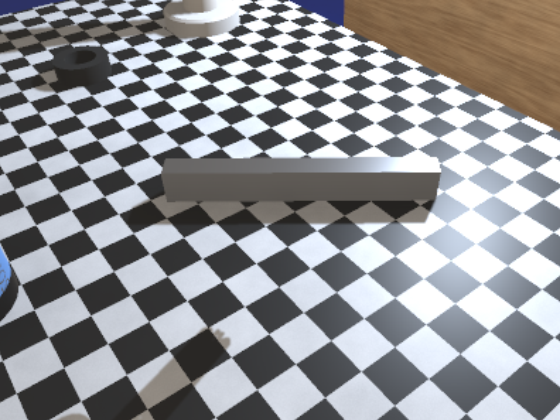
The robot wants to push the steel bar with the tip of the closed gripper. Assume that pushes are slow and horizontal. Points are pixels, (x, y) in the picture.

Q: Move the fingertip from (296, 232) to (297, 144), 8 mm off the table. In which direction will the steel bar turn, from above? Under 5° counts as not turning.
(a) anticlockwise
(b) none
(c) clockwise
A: c
